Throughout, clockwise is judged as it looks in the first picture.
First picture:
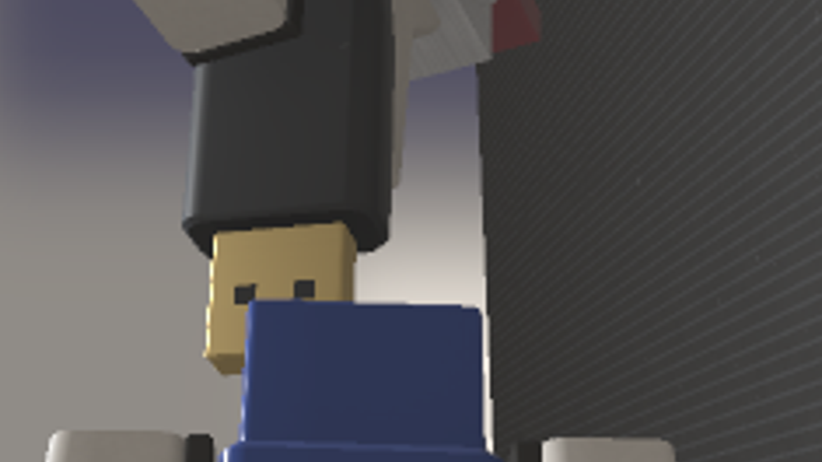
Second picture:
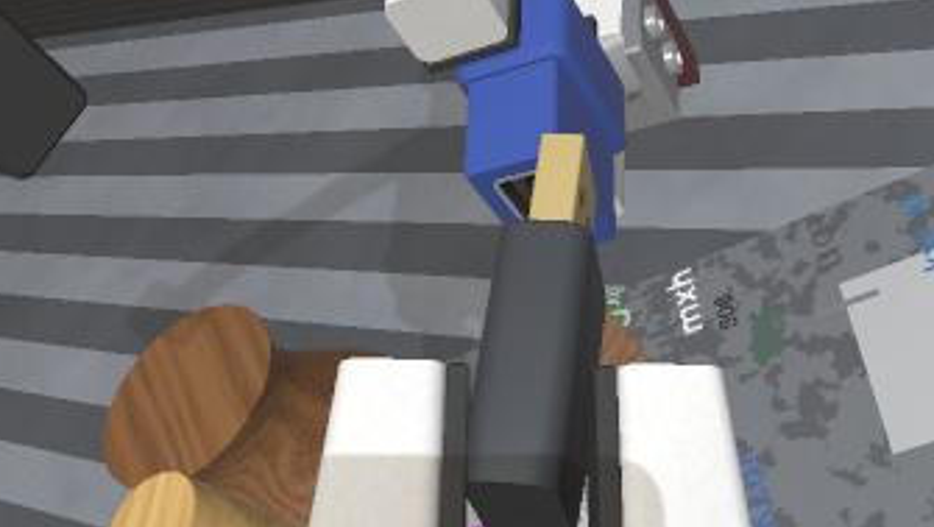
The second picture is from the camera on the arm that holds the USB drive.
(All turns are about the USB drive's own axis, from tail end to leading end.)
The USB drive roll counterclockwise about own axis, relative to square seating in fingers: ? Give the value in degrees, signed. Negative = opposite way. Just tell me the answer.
-11
